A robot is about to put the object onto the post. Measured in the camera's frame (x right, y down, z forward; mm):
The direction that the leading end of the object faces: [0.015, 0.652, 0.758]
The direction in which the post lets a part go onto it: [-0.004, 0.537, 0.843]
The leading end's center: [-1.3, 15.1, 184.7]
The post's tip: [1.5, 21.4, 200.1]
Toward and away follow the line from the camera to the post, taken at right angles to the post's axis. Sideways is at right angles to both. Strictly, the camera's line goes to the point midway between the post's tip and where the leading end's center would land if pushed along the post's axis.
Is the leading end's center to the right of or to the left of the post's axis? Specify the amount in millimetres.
2.9 mm left
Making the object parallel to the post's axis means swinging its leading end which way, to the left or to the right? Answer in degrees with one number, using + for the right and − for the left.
-1
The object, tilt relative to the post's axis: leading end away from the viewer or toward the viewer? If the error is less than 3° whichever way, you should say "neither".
Toward
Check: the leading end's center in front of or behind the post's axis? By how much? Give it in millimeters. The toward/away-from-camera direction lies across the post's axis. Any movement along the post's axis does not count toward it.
3.0 mm in front
